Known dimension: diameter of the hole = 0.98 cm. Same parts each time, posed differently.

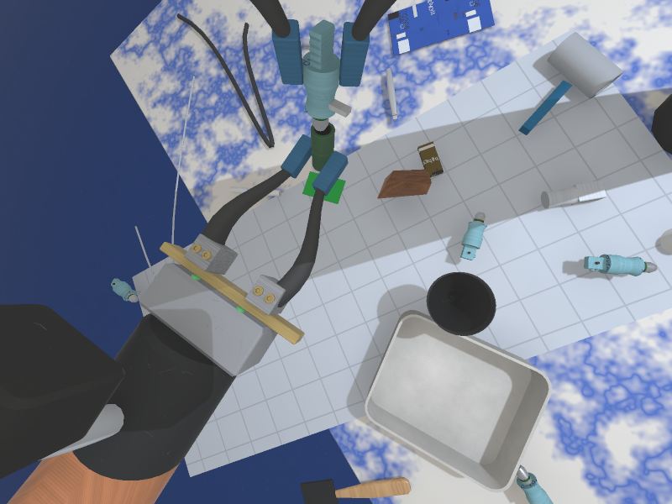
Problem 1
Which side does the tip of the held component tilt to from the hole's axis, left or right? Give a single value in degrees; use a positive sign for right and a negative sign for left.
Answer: -1.4
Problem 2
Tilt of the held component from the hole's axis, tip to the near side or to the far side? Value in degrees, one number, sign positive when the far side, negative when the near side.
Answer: 0.0
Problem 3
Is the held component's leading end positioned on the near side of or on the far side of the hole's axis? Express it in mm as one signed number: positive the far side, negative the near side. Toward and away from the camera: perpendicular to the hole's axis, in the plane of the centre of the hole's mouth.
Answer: -1
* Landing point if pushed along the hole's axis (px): (320, 129)

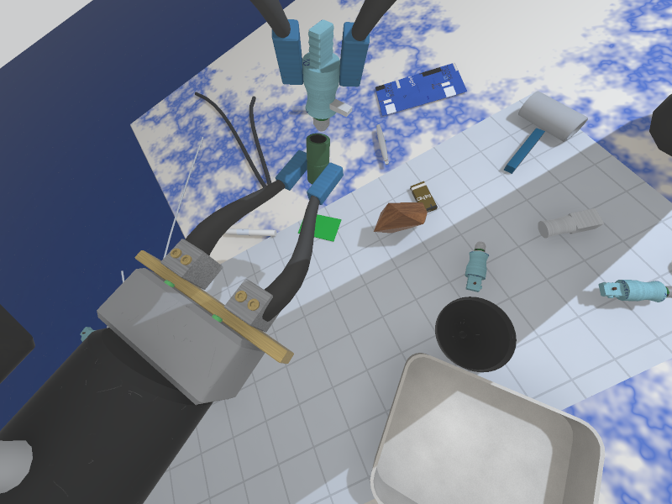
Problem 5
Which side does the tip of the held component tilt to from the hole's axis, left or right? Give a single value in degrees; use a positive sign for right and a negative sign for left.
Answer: 0.9
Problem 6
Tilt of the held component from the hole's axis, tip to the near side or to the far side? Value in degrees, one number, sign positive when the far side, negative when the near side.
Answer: 14.7
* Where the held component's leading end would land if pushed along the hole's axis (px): (321, 138)

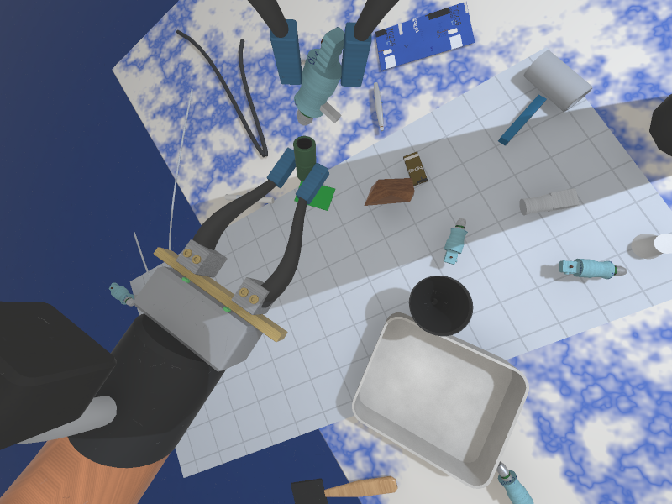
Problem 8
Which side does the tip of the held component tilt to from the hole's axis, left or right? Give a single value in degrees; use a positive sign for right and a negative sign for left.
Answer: -20.1
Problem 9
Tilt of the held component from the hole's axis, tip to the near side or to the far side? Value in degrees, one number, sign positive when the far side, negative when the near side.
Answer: 8.7
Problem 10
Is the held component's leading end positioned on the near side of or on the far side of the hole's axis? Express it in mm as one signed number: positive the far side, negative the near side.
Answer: -2
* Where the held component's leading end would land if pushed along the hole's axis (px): (304, 145)

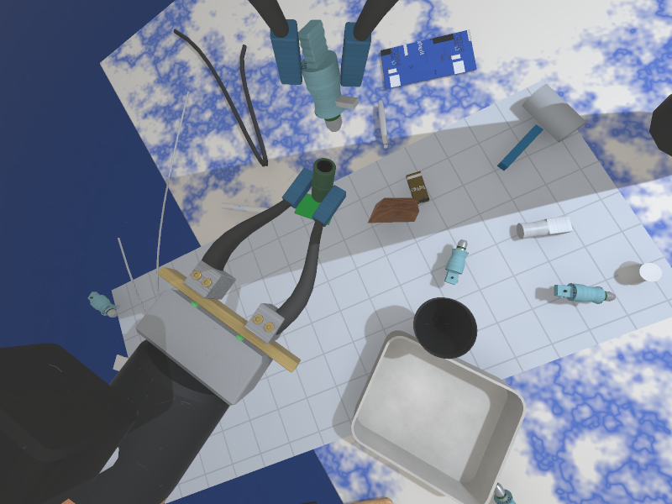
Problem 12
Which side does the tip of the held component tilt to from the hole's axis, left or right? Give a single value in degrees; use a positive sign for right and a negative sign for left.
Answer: 19.8
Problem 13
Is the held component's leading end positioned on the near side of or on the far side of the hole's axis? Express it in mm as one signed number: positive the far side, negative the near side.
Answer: 10
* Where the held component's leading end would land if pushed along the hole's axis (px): (331, 155)
